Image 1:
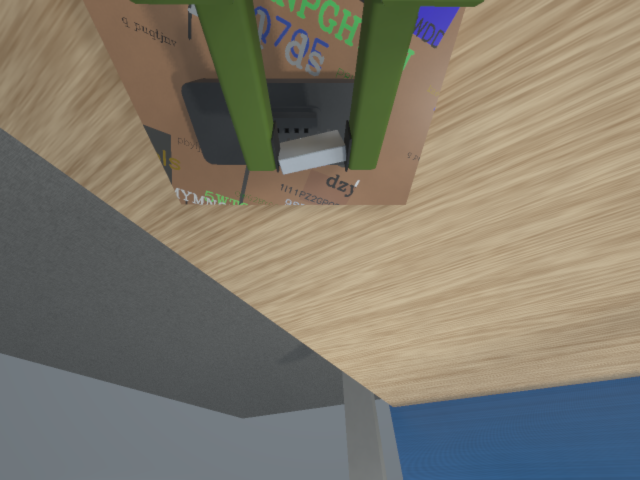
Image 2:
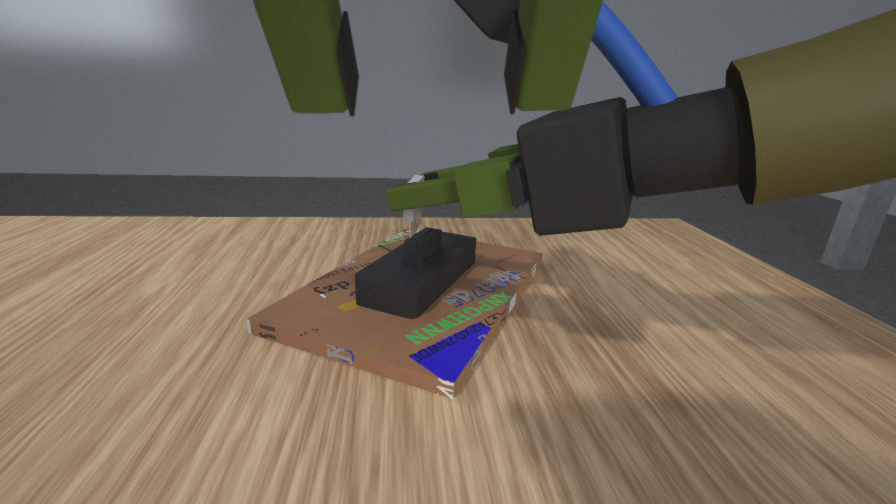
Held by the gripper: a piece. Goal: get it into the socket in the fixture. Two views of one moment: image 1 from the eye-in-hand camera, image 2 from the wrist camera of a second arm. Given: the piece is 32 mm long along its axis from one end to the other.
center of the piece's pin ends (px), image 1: [308, 135]
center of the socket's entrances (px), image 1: [286, 130]
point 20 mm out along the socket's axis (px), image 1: [281, 143]
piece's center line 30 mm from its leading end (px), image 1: [312, 158]
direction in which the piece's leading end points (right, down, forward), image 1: [-0.10, -0.66, 0.74]
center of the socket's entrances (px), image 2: [423, 235]
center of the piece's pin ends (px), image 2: [415, 230]
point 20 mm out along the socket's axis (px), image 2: [424, 205]
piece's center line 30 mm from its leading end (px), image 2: [413, 184]
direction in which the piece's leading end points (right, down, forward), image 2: [0.01, 0.90, 0.44]
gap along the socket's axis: 6.6 mm
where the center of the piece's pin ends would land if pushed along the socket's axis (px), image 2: [415, 240]
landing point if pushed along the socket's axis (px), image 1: [308, 131]
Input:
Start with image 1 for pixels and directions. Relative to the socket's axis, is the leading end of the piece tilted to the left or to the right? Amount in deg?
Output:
left, 5°
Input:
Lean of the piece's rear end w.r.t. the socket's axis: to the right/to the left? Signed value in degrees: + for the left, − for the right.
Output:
-5
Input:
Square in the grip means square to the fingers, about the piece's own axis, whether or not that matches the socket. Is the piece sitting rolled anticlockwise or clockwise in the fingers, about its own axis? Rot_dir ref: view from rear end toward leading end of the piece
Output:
anticlockwise
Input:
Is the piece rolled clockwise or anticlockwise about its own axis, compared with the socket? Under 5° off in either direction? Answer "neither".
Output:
anticlockwise
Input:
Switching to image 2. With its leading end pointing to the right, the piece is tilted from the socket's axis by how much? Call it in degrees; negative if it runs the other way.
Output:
3
